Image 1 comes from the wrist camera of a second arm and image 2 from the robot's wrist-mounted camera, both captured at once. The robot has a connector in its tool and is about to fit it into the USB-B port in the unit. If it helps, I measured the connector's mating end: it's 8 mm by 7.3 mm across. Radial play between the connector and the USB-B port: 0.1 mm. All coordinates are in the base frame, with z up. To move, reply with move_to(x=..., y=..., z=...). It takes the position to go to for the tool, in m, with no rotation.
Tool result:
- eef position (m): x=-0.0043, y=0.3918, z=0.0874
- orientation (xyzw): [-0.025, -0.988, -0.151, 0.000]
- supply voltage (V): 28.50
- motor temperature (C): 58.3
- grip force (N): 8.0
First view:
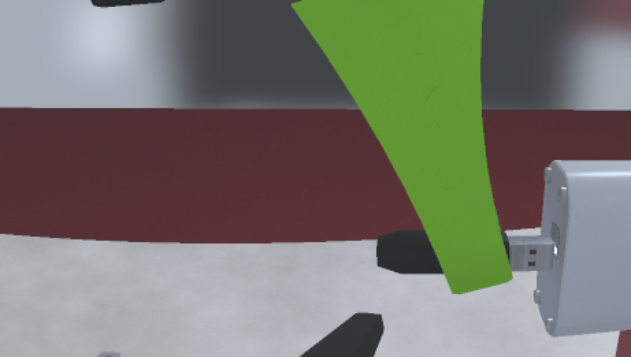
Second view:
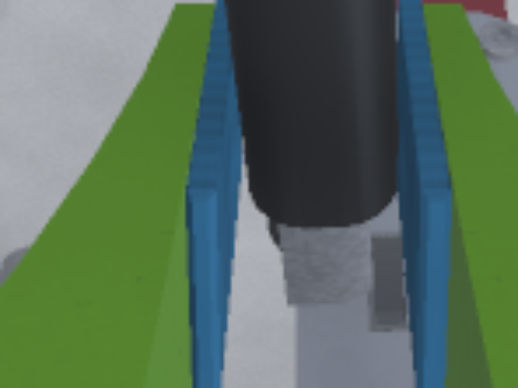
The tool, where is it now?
x=-0.0043, y=0.3918, z=0.0874
